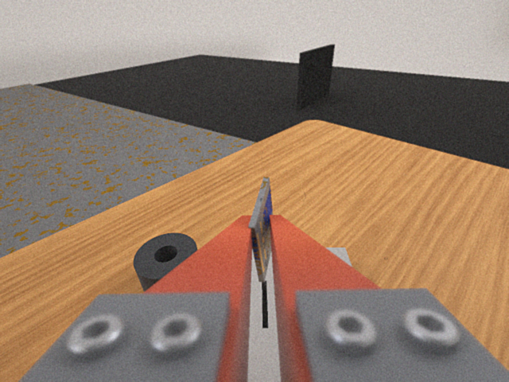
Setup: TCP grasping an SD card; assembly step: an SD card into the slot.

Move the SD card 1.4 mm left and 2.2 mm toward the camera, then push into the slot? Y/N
No. Tilt the SD card's upper end 5° right and 8° away from the camera, pivoting on its bottom. Twist it 13° counterclockwise, as seen from its upper end. Then make that move, and push it straight in.
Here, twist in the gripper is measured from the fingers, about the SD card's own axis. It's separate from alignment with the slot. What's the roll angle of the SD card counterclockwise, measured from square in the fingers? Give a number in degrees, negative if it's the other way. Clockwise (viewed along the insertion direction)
-13
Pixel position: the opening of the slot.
(264, 302)
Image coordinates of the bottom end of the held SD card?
(267, 255)
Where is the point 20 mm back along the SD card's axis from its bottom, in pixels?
(263, 223)
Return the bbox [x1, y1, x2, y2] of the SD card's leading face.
[258, 232, 275, 282]
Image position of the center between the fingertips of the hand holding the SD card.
(261, 220)
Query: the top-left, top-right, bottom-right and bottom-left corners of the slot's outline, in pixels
(261, 280), (266, 280), (268, 328), (262, 328)
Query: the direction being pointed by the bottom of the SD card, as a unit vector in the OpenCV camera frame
[0.10, 0.74, 0.67]
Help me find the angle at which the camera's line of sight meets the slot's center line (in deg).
34
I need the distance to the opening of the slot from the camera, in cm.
13.5 cm
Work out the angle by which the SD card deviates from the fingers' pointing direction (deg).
63
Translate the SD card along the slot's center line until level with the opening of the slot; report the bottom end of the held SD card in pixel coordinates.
(267, 298)
